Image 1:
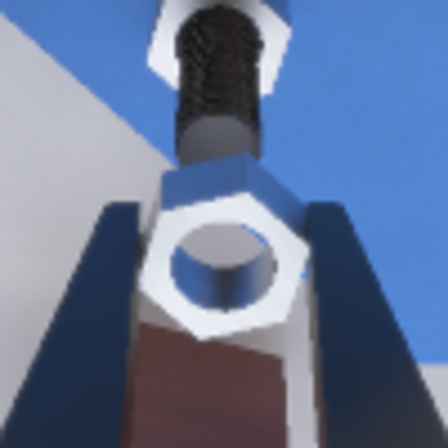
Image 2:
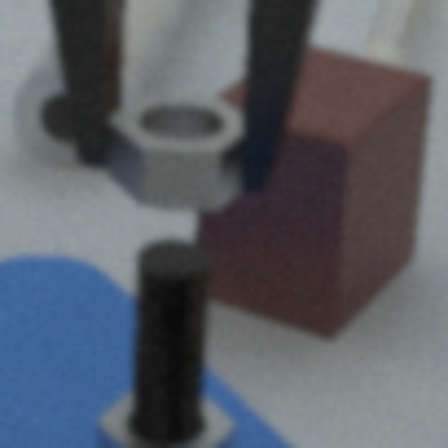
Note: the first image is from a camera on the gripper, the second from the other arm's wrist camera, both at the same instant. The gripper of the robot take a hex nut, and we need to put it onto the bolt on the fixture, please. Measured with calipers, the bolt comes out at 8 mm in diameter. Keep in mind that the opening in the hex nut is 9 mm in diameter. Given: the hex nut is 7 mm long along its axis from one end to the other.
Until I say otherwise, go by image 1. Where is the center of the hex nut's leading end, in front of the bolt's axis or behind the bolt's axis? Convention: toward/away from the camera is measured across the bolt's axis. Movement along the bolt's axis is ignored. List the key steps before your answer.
Image 1: leading end at (223, 222), bolt at (218, 151)
Image 2: leading end at (178, 182), bolt at (173, 255)
Let g be the gap along the axis, d the offset away from image 1's camera, and s the offset to the right in image 1
s ≈ 0.5 mm
In image 1 it looks 6.1 mm out along the axis: 0.5 g + 0.86 d = 6.1
In image 2 it looks 7.5 mm out along the axis: 0.87 g + 0.48 d + 0.11 s = 7.5
Solving: g = 6.8 mm, d = 3.1 mm
Answer: behind
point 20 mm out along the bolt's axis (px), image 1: (217, 279)
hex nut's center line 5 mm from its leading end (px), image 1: (223, 255)
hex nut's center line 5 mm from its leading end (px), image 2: (180, 137)
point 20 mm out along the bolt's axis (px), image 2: (181, 75)
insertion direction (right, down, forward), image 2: [-0.03, 0.90, 0.44]
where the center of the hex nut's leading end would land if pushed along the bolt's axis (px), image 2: (176, 240)
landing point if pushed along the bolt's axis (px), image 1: (223, 181)
